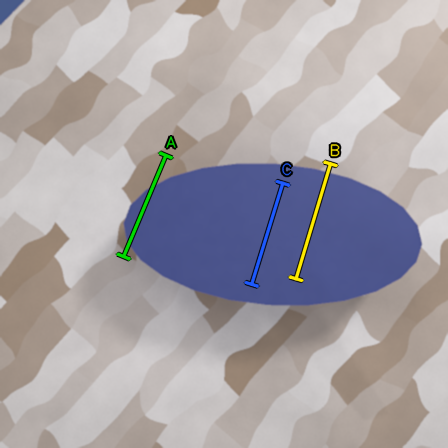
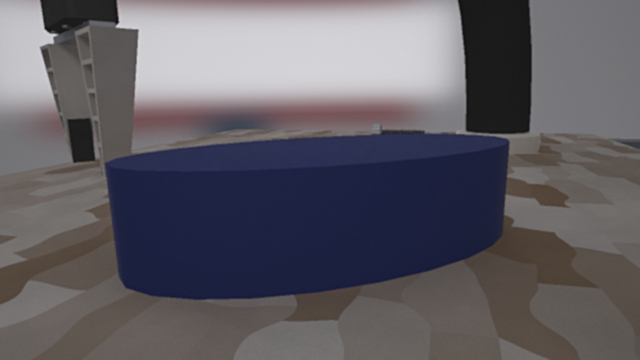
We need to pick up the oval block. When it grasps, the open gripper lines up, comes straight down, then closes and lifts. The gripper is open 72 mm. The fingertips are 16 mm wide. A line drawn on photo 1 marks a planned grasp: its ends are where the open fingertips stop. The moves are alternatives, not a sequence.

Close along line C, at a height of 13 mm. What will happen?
A finger hits the oval block on the way in.

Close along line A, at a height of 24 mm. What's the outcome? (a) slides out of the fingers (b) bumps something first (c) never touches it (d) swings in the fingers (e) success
a

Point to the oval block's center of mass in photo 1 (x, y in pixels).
(268, 235)
